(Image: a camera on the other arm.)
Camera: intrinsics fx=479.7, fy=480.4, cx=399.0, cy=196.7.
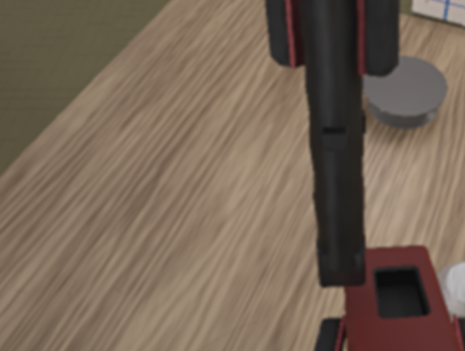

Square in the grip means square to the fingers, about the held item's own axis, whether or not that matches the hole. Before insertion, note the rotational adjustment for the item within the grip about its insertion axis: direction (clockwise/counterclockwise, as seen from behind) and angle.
Clockwise, 28°
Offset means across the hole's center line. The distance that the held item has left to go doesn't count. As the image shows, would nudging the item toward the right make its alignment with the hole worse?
No
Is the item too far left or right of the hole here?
left
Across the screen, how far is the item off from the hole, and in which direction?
15.6 mm to the left
